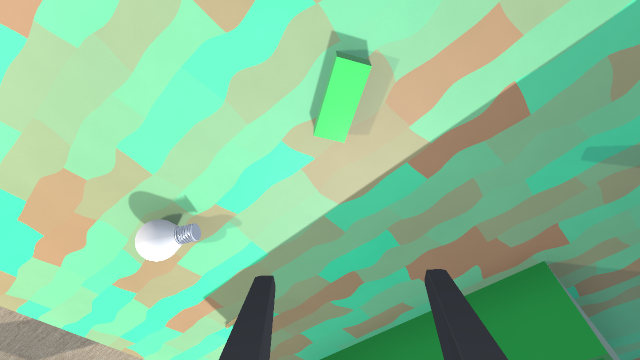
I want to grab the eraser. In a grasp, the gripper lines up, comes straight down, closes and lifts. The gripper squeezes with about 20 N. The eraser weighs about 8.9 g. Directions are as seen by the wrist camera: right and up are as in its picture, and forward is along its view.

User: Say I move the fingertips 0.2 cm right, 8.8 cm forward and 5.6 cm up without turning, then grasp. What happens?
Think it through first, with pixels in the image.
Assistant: Open fingertips: (295, 157) and (386, 153)
Their height above the table: 0.6 cm
Way in: clear.
Between the pads: nothing. They close 0.8 cm to the side of it.
Answer: The fingers miss it, and close on air.

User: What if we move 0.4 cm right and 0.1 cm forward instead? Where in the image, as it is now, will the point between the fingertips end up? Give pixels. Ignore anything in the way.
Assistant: (359, 276)

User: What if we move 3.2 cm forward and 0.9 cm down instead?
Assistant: (343, 276)

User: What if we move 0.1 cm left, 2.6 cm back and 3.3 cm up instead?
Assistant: (352, 198)

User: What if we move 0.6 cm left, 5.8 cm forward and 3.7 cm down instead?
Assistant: (329, 311)
